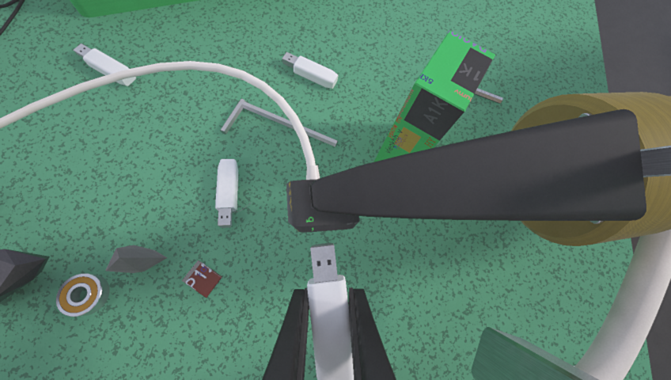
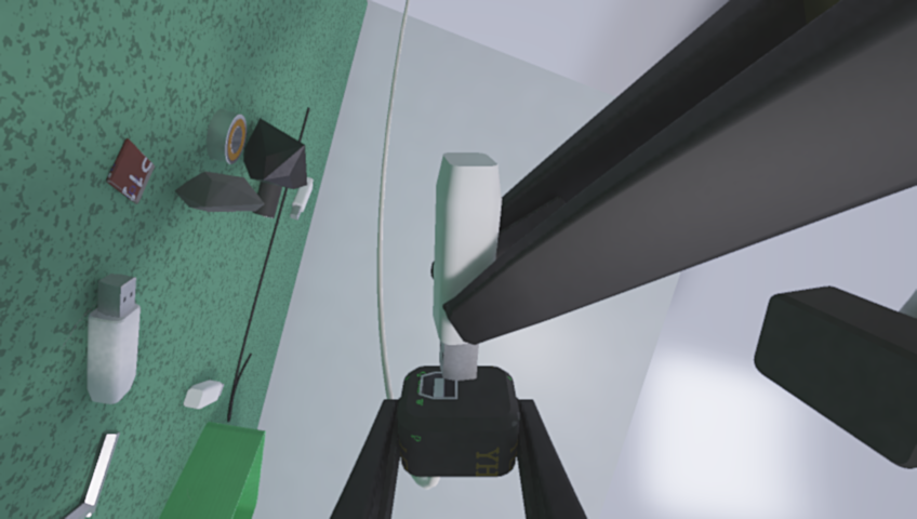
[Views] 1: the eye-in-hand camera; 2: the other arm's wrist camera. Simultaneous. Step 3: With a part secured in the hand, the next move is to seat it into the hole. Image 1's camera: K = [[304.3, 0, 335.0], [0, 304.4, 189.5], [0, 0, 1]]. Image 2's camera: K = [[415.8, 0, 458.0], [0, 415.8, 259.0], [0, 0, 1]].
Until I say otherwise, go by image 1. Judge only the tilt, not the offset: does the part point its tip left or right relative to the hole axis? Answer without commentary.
left
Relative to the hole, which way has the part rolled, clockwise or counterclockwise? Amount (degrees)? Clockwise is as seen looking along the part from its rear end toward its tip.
12 deg counterclockwise
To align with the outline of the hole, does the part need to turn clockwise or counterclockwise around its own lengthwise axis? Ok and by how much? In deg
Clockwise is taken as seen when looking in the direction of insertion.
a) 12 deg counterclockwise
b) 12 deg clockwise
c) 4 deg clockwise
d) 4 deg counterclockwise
b
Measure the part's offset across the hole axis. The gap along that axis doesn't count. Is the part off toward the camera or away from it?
toward
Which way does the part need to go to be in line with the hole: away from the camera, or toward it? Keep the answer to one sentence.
It needs to go away from the camera.
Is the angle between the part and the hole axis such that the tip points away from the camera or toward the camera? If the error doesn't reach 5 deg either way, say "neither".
neither
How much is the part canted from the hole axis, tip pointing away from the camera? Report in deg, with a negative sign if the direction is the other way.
2
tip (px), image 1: (322, 244)
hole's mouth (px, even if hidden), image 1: (315, 226)
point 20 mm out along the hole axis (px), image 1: (318, 282)
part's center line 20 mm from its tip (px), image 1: (328, 302)
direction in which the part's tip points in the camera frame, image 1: [-0.11, -0.99, 0.06]
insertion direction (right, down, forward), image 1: [-0.05, -1.00, 0.02]
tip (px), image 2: (456, 368)
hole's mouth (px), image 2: (438, 384)
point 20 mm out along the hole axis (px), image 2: (437, 313)
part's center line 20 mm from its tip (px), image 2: (461, 295)
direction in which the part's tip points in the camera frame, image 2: [-0.05, 0.89, 0.45]
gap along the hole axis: 6.0 mm
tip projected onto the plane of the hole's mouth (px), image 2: (456, 389)
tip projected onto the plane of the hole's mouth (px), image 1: (321, 227)
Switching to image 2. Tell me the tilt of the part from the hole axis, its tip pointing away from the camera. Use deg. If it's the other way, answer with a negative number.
3
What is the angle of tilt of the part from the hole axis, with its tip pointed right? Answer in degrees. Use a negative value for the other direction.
-3
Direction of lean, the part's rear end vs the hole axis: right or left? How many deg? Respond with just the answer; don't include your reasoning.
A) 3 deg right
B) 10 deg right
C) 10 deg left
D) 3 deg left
A
